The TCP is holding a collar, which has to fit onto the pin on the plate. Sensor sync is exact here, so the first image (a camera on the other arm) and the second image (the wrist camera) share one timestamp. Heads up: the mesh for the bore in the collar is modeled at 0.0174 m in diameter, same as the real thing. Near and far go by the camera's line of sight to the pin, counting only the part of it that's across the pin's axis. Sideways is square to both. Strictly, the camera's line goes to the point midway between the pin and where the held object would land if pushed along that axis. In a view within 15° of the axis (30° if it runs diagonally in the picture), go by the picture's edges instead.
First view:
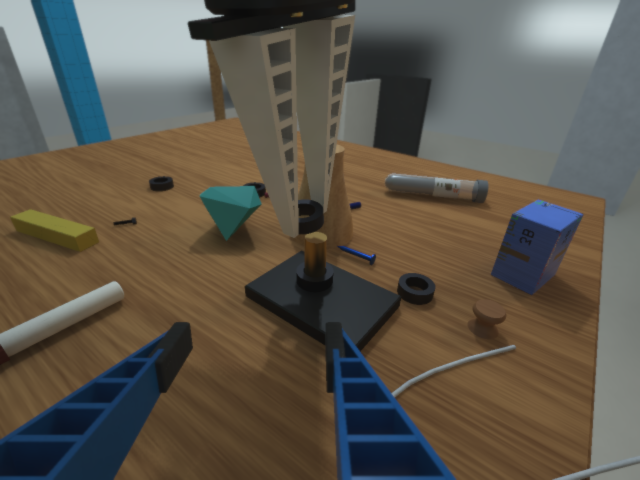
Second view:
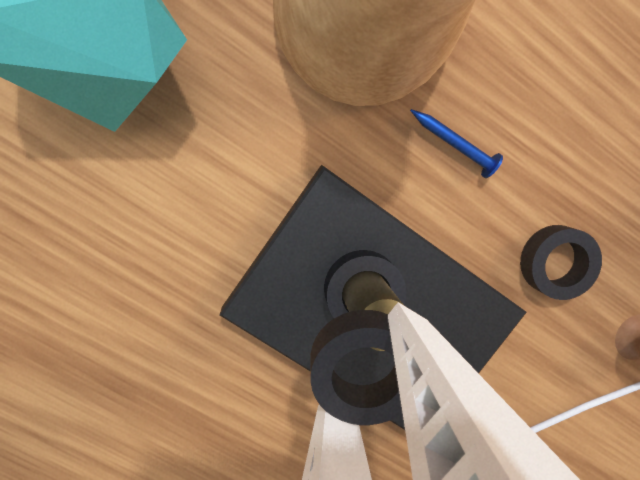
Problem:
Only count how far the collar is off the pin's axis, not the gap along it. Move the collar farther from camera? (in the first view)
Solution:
Yes

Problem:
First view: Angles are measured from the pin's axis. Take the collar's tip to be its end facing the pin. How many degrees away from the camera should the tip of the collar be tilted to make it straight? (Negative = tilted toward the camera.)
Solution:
-7°

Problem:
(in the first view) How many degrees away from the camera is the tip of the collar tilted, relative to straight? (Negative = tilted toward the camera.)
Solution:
7°

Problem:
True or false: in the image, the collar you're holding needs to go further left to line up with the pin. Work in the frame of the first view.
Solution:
False

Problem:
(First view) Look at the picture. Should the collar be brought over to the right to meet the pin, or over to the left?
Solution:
right

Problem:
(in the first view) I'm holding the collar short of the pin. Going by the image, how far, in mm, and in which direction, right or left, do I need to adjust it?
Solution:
9 mm, right

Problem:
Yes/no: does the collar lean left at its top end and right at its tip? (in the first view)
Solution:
yes
